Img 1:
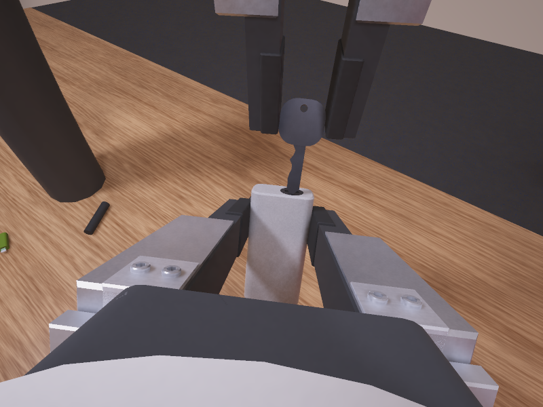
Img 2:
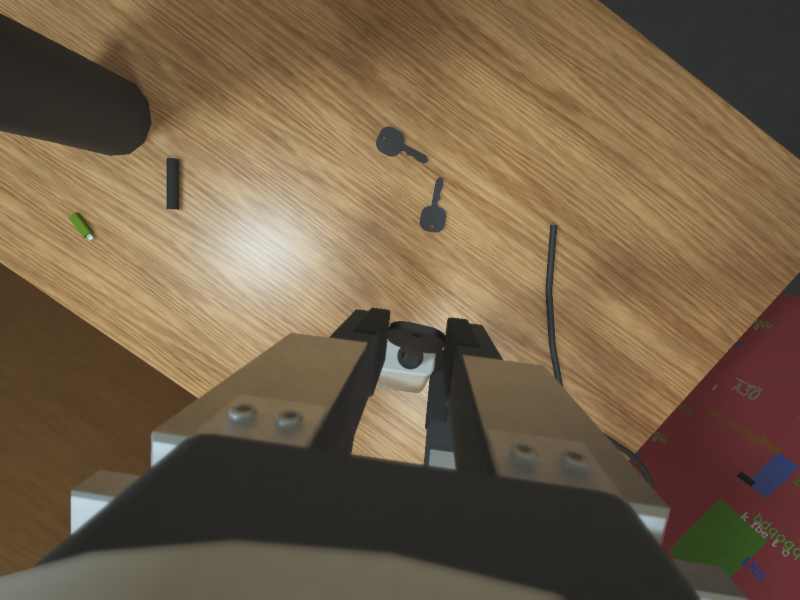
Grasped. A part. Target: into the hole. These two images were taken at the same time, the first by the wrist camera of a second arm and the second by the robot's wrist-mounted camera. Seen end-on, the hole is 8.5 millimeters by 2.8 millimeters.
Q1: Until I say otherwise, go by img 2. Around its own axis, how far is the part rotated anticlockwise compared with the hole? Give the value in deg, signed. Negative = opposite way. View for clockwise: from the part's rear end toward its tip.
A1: -5

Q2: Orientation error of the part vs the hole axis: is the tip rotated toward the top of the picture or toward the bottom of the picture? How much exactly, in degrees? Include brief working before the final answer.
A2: Tip at [409, 364]
50 mm back along its center line: [418, 329]
If it were straight, that would be at [413, 340]
The difference has a component of 11.4 px toward the top of the picture
At about 2.37 px/mm, that's 11.4 / 2.37 = 4.8 mm
Its rear end leans asin(4.8 / 50) = 6° that way, so its tip points toward the bottom of the picture
Answer: 6° down

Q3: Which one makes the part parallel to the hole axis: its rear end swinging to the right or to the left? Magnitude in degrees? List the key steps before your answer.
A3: Tip at [409, 364]
50 mm back along its center line: [418, 329]
If it were straight, that would be at [413, 340]
The difference has a component of 5.2 px to the right
At about 2.43 px/mm, that's 5.2 / 2.43 = 2.1 mm
Its rear end leans asin(2.1 / 50) = 2° that way, so its tip points to the left
Answer: 2° left

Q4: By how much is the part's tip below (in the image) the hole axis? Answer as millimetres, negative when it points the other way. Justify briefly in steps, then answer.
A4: Tip at [409, 364], hole at [410, 356]
Gap along the axis ≈ 0.3 mm
Pushed straight in, it lands at [408, 364]
Its miss has a component of 8.1 px toward the bottom of the picture
Scale that way ≈ 1.89 px/mm
Offset = 8.1 / 1.89 = 4.3 mm
Answer: +4.3
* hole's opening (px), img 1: [291, 191]
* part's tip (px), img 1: [291, 193]
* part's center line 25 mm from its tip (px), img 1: [297, 150]
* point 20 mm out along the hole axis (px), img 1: [295, 158]
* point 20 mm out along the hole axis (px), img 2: [411, 347]
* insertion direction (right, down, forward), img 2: [-0.01, 0.37, 0.93]
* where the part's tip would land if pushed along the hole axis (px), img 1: [291, 193]

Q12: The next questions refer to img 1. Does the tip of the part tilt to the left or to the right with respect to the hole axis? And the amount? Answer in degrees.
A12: 1° left
